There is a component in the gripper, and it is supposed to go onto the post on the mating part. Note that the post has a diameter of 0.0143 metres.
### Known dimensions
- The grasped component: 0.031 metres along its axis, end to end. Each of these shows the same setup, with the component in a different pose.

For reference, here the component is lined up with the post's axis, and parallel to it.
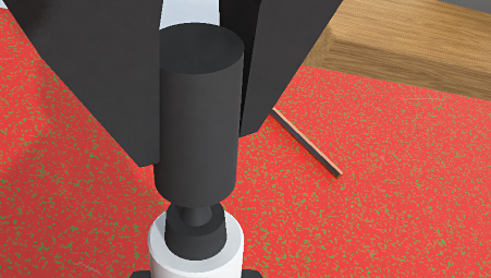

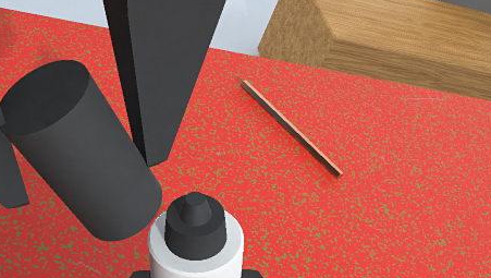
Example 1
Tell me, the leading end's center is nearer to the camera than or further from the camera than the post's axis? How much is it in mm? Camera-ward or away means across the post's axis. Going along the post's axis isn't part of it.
Nearer, 5.3 mm
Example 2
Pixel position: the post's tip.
(195, 198)
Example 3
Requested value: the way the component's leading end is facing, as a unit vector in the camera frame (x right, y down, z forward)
[0.34, 0.60, 0.72]

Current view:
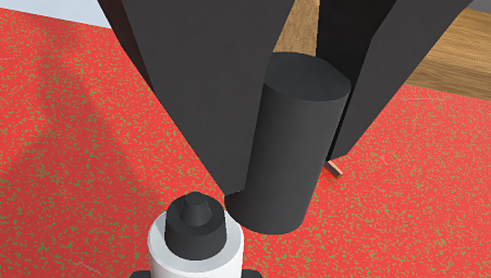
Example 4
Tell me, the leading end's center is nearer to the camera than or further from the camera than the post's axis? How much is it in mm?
Nearer, 2.7 mm
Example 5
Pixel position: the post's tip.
(195, 198)
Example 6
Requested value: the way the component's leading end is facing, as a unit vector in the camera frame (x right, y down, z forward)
[-0.13, 0.76, 0.64]

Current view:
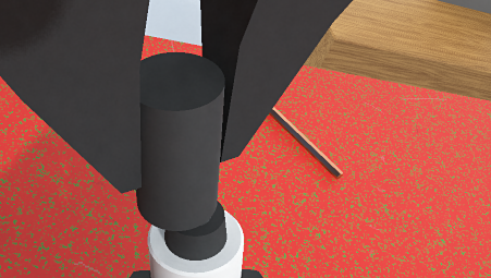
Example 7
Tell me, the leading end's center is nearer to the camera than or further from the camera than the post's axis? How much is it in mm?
Nearer, 1.6 mm
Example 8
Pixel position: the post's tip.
(195, 198)
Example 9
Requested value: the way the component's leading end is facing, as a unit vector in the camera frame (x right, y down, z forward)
[-0.01, 0.69, 0.72]

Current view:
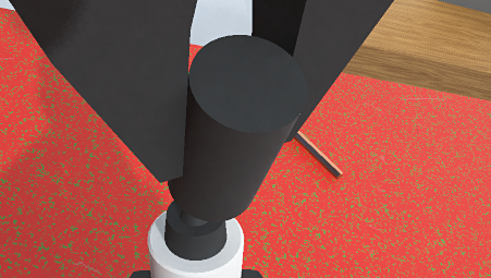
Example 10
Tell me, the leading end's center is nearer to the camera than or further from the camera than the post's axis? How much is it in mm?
Nearer, 7.5 mm
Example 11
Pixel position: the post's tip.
(195, 198)
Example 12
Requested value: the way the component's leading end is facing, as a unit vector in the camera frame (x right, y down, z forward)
[-0.13, 0.45, 0.88]

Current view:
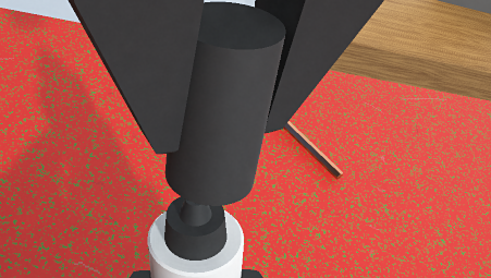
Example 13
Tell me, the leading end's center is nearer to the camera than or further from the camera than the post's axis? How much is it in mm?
Nearer, 6.4 mm
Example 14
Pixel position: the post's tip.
(195, 198)
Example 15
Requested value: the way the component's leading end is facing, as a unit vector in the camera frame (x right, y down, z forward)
[-0.09, 0.76, 0.65]

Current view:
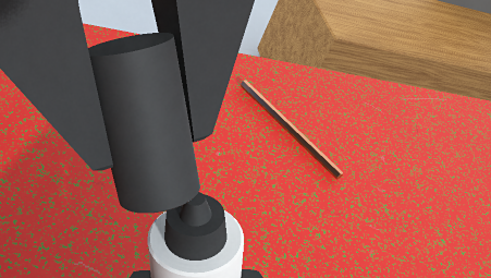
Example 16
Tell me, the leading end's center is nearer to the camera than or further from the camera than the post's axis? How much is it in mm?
Nearer, 2.5 mm
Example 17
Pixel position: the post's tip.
(195, 198)
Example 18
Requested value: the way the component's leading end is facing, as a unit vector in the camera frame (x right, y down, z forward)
[0.17, 0.90, 0.41]

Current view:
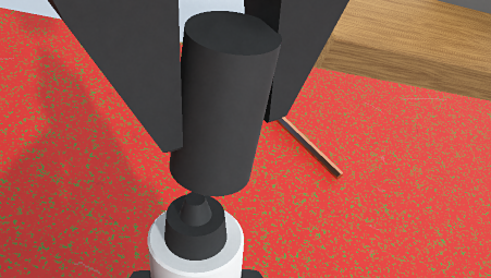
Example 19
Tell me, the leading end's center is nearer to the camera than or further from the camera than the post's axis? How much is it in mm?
Further, 1.6 mm
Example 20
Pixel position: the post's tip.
(195, 198)
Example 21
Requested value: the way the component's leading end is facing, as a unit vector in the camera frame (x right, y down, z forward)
[-0.11, 0.76, 0.65]
